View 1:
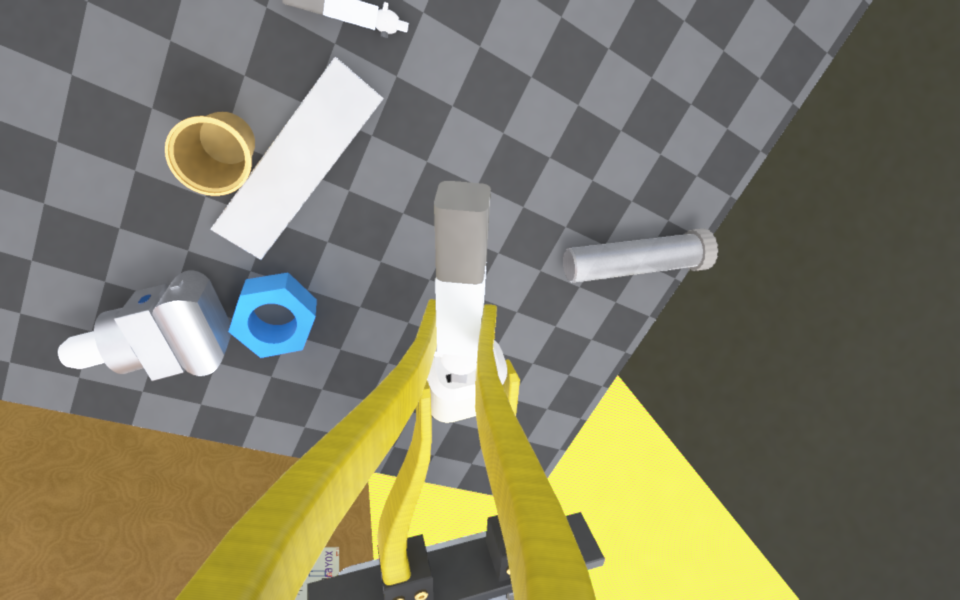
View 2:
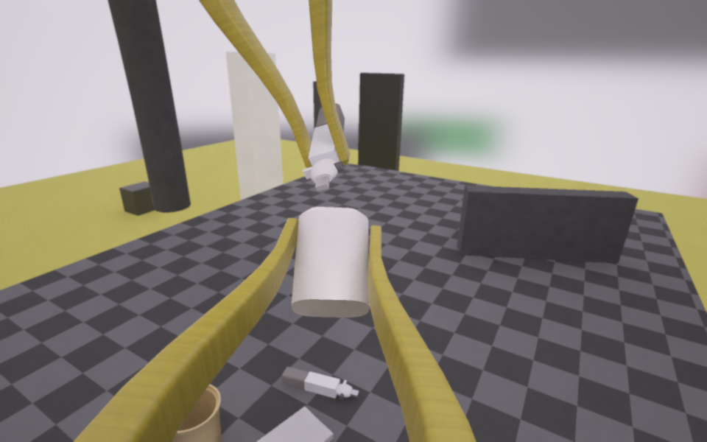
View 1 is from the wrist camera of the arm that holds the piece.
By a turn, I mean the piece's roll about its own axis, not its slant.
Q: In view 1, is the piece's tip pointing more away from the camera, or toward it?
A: away
